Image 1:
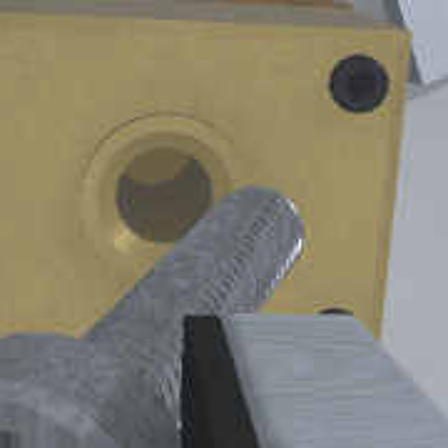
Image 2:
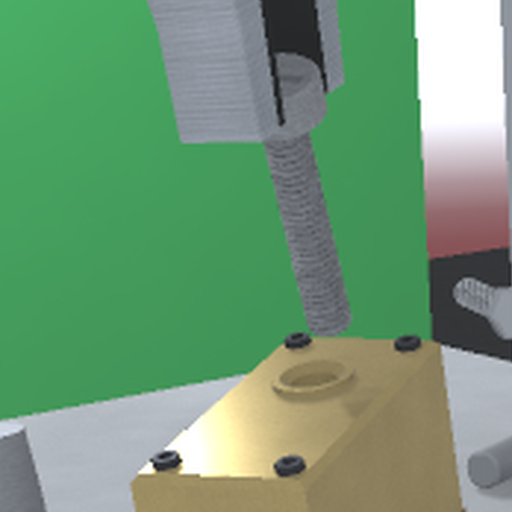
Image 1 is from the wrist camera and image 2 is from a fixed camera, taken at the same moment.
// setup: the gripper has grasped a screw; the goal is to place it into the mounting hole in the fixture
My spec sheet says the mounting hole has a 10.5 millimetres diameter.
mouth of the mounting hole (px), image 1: [165, 199]
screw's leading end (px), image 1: [257, 231]
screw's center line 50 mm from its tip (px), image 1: [92, 421]
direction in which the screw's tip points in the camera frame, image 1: [0.36, -0.32, 0.88]
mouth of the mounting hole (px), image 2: [312, 374]
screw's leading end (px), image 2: [330, 322]
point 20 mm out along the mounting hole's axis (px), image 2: [299, 289]
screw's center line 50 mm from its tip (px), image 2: [287, 143]
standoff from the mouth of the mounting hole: 8.3 mm
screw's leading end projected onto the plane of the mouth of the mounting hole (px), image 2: [335, 357]
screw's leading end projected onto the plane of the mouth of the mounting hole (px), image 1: [249, 215]
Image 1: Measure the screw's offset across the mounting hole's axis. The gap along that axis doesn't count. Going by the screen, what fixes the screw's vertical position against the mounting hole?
Bring it higher
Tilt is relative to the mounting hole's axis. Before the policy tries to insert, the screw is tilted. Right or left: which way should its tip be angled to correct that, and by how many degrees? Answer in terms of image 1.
Left, 19 degrees
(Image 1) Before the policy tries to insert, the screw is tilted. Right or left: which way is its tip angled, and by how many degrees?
Right, 19 degrees
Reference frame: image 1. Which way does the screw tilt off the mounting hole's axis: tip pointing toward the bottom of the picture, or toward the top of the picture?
up
